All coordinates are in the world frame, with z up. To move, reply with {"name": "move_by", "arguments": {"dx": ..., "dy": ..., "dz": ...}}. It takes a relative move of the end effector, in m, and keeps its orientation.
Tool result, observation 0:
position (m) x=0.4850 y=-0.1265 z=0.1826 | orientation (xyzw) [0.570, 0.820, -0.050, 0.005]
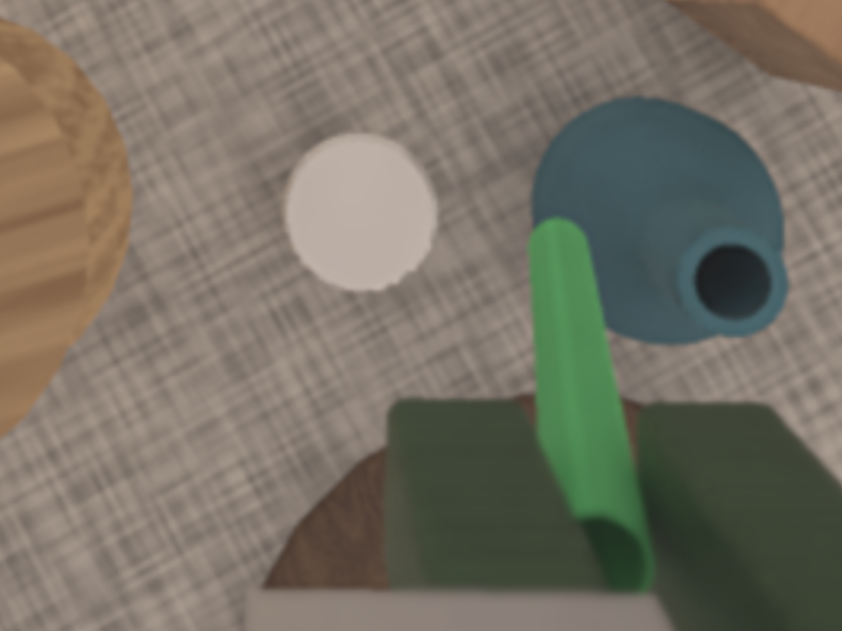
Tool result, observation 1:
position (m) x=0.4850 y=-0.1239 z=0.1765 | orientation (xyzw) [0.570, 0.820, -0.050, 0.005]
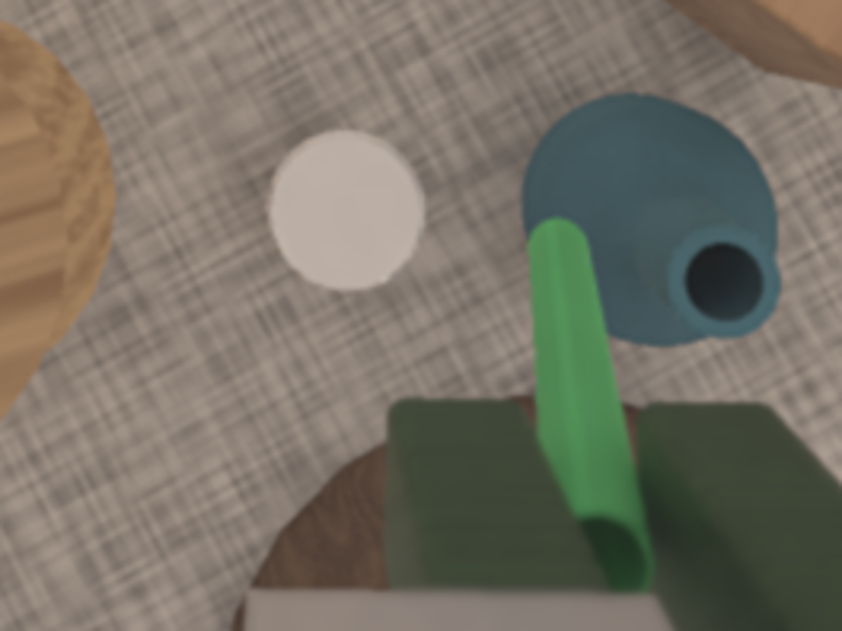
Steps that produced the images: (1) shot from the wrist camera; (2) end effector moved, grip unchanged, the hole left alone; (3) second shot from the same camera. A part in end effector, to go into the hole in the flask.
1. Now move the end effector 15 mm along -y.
{"name": "move_by", "arguments": {"dx": 0.0000, "dy": -0.0150, "dz": 0.0000}}
